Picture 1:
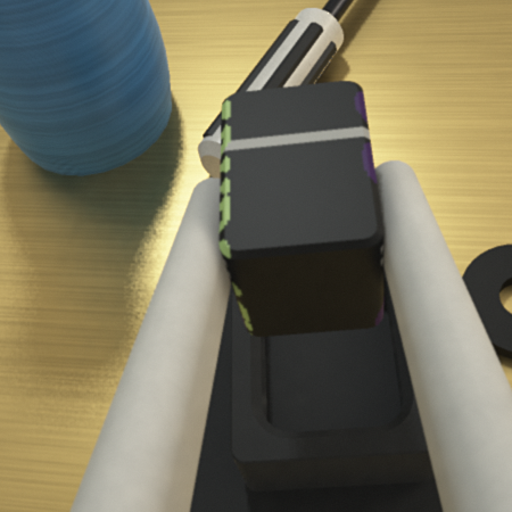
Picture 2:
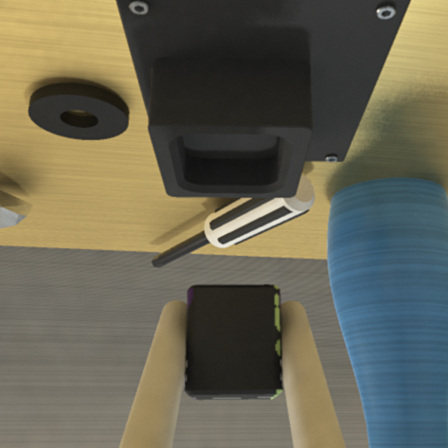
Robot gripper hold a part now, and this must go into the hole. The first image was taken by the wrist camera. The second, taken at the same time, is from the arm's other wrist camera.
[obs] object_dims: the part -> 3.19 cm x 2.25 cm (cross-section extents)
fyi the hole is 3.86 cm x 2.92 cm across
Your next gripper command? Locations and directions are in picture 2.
It's lined up and straight, so slide it straight in.

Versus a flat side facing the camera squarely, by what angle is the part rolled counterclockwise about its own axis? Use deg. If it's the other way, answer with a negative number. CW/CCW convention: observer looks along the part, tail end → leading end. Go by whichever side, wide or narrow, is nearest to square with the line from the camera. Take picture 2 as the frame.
0
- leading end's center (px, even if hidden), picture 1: [309, 251]
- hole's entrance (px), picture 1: [326, 338]
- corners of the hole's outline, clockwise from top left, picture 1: [257, 267], [383, 256], [407, 421], [261, 430]
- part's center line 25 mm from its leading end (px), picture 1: [295, 158]
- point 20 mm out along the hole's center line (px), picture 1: [320, 292]
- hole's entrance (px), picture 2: [231, 167]
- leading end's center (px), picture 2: [233, 296]
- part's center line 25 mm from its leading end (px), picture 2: [233, 397]
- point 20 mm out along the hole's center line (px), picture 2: [230, 233]
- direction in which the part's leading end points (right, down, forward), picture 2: [-0.01, -0.93, 0.36]
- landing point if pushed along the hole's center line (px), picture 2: [235, 164]
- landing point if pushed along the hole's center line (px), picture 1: [321, 347]

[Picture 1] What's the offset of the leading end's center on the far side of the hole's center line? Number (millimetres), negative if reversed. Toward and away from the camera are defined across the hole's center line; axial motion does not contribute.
-2.1

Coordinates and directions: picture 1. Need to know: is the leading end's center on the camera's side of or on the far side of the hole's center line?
camera's side
